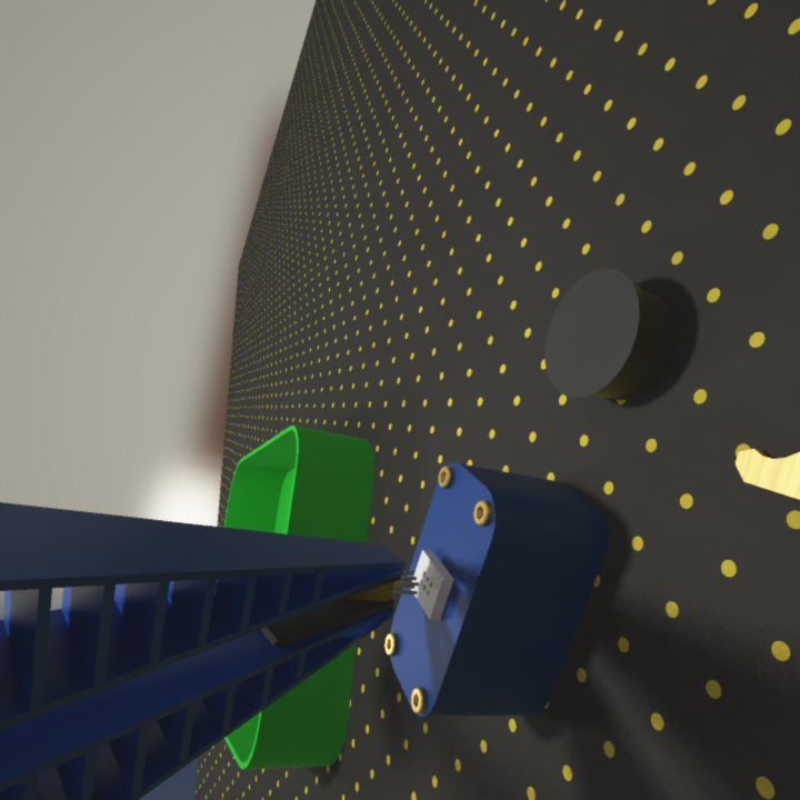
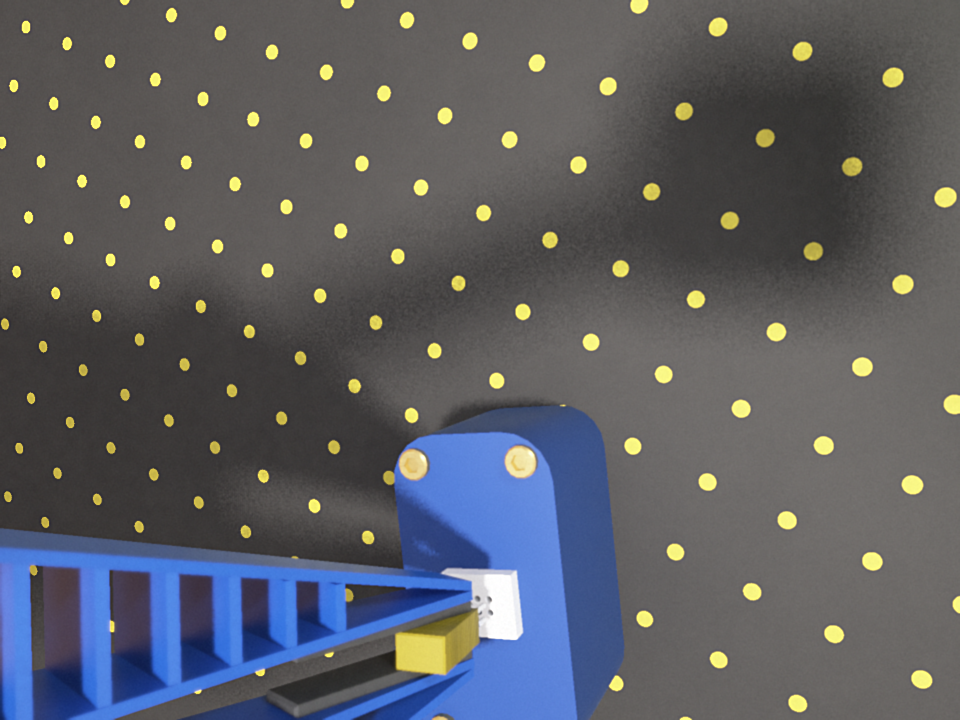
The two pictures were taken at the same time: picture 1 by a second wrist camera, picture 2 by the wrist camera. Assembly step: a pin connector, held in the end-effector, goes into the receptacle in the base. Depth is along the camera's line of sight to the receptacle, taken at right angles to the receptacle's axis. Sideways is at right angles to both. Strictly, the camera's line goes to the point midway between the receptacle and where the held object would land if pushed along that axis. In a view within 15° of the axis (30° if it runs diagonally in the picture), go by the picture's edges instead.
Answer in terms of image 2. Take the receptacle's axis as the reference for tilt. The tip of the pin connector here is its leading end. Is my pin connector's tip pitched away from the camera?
Yes.
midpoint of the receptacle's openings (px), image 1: x=425, y=583
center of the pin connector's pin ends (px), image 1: x=415, y=582
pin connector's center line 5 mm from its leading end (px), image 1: x=397, y=581
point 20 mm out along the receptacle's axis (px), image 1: x=356, y=577
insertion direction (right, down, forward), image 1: [0.90, 0.20, 0.39]
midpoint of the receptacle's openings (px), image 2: x=477, y=605
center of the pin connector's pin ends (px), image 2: x=470, y=611
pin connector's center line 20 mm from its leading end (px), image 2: x=429, y=645
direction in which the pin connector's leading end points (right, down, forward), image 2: [0.34, 0.00, 0.94]
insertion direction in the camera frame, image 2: [0.41, -0.09, 0.91]
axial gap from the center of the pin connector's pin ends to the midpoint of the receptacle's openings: 3 mm
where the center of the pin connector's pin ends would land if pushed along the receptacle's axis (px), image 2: x=477, y=605
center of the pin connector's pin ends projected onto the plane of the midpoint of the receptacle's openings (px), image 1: x=425, y=583
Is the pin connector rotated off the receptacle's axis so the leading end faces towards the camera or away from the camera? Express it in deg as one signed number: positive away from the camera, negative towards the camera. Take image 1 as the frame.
-7
